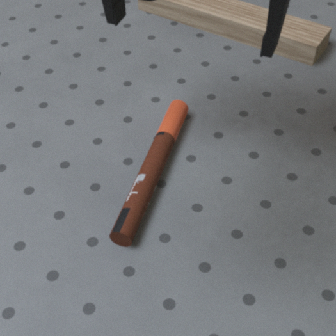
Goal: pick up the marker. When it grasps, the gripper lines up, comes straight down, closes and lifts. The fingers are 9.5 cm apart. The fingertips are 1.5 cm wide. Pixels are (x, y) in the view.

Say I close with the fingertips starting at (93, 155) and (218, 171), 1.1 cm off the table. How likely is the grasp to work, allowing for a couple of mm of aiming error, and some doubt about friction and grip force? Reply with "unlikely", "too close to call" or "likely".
too close to call
